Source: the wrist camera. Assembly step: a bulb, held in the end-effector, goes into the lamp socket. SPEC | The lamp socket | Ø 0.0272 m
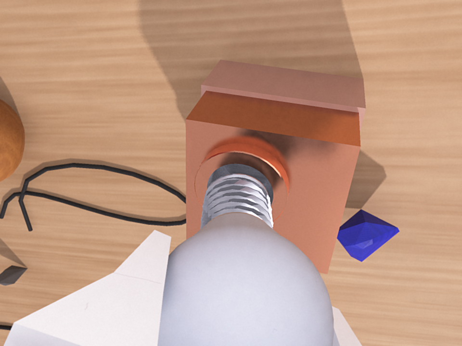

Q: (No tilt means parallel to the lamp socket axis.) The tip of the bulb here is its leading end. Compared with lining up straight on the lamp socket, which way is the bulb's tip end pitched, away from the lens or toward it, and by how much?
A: Away from the lens, 6°
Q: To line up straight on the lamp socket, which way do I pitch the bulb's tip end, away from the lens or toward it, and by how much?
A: Toward the lens, 6°
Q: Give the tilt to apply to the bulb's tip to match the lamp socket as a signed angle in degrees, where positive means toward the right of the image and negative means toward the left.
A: +11°
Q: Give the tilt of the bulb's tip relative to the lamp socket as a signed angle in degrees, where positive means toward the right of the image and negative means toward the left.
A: -11°
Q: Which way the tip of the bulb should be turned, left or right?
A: It should be turned to the right.
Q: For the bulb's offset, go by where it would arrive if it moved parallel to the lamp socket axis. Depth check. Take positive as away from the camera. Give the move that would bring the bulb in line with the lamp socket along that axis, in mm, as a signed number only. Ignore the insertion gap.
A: +1.0
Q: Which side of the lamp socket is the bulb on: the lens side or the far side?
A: the lens side
